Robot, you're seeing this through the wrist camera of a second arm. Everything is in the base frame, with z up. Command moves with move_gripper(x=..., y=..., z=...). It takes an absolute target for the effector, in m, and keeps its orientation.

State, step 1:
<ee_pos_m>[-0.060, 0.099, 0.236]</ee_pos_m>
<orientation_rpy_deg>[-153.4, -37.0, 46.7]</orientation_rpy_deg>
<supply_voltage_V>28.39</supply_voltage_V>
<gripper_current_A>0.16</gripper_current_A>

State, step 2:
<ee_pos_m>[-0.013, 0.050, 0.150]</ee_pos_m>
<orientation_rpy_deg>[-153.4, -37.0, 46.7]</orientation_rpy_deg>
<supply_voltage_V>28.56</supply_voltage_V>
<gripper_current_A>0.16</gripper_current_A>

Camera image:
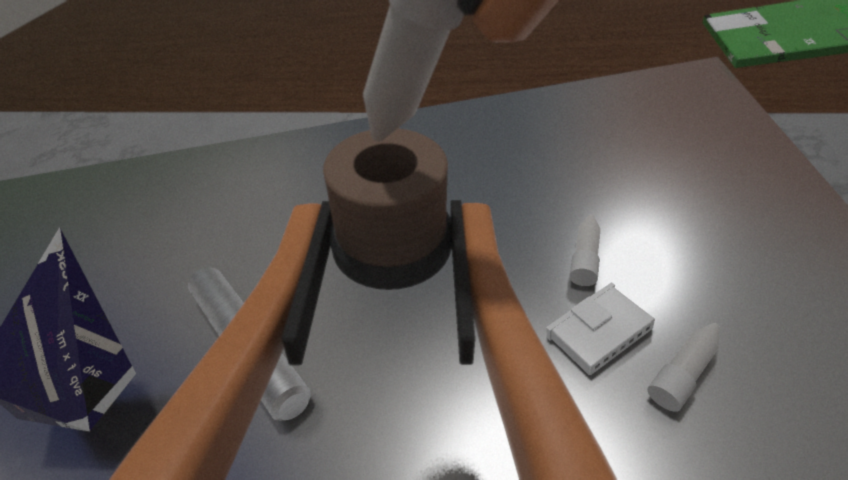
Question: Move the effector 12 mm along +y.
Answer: move_gripper(x=-0.013, y=0.062, z=0.150)
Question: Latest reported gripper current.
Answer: 0.16 A
